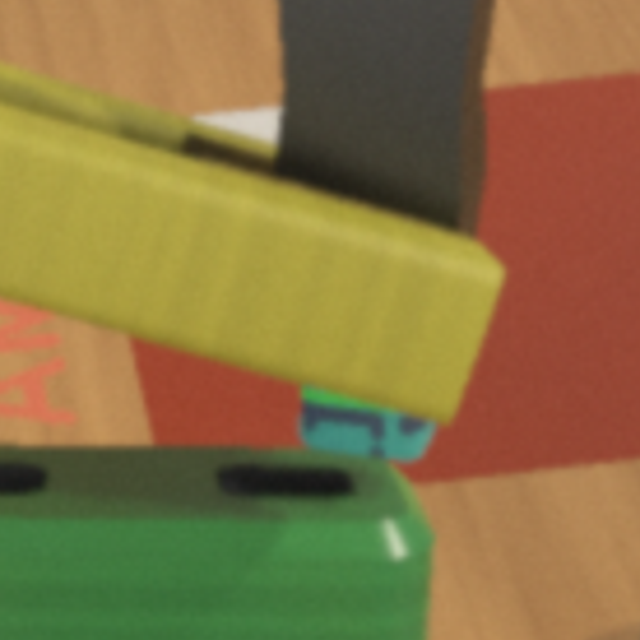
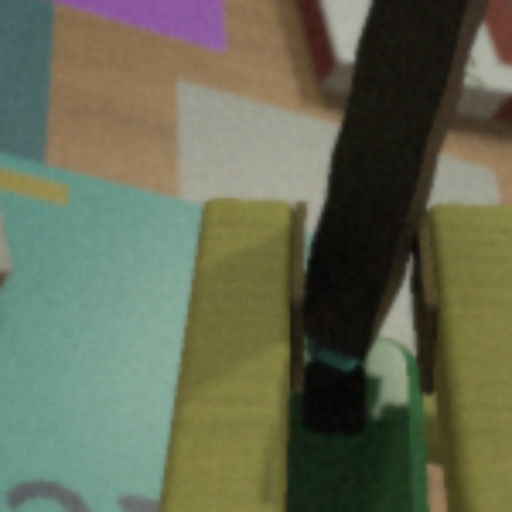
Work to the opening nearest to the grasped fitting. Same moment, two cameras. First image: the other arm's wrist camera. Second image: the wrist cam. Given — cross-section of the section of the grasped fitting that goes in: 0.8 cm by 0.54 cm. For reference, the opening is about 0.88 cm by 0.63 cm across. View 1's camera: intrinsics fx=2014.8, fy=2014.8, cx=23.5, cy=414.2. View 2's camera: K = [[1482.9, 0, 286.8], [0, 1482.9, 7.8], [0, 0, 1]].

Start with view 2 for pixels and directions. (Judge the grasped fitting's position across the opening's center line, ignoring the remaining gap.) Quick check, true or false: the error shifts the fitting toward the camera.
False
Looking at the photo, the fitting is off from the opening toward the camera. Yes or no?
No
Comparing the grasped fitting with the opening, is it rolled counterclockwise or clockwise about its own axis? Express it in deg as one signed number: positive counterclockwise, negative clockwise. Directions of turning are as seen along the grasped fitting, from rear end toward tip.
-22
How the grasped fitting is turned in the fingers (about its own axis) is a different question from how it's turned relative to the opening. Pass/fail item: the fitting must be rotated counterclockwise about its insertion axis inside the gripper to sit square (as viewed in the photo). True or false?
True
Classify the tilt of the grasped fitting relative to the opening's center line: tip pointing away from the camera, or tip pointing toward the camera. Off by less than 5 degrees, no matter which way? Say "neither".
neither
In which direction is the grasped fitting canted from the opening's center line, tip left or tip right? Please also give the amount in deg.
6 degrees left
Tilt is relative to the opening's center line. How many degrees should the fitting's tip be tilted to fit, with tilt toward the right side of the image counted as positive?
6°
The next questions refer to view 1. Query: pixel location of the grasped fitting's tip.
[367, 438]
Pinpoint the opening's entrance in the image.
[285, 481]
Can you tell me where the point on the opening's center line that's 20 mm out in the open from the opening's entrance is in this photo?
[299, 175]
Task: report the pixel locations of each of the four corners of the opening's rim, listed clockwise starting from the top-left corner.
[213, 464], [346, 465], [359, 498], [220, 497]
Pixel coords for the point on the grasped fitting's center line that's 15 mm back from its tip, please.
[378, 214]
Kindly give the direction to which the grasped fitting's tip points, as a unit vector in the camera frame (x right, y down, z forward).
[0.02, 0.92, 0.40]
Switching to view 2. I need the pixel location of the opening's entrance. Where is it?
[334, 396]
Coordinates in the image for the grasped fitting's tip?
[340, 334]
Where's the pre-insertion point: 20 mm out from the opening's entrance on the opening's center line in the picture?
[349, 259]
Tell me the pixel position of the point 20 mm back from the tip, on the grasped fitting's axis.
[377, 200]
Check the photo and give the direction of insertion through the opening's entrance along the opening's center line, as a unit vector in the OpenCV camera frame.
[-0.05, 0.77, 0.63]
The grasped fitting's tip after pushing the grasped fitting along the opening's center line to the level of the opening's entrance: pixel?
[338, 354]
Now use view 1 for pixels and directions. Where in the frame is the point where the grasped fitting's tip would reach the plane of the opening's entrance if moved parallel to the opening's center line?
[364, 484]
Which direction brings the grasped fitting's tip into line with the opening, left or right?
Left
